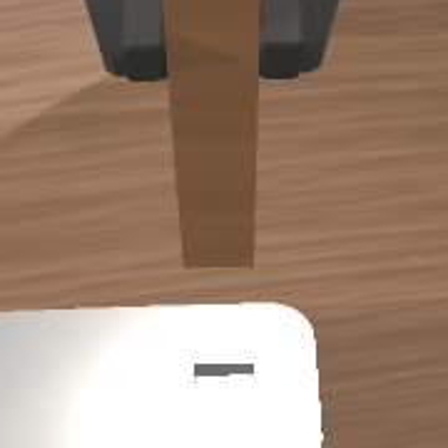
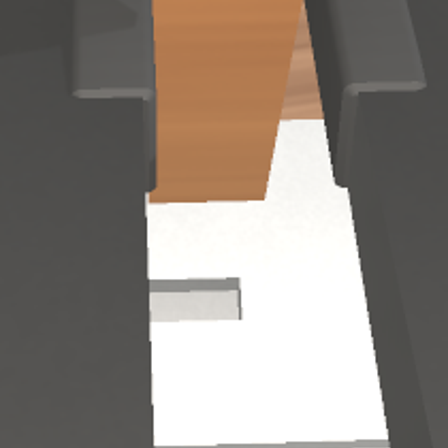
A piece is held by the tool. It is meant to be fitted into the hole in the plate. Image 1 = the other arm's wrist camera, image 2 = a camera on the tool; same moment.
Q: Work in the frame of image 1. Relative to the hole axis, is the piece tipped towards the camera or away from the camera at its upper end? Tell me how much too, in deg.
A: 0 degrees

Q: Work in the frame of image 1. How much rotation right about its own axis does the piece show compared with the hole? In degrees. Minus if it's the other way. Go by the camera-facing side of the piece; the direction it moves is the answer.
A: 0
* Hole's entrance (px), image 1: [223, 374]
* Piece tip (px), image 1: [218, 256]
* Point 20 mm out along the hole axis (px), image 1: [221, 318]
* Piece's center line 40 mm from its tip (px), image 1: [213, 64]
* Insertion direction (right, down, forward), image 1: [-0.01, 0.47, 0.88]
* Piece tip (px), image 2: [205, 179]
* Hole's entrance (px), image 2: [191, 299]
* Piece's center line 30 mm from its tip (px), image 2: [218, 36]
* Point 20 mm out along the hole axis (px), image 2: [197, 242]
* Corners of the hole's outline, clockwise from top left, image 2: [141, 280], [239, 277], [242, 319], [142, 322]
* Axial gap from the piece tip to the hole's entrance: 37.9 mm
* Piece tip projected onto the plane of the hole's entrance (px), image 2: [192, 300]
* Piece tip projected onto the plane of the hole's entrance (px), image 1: [223, 374]
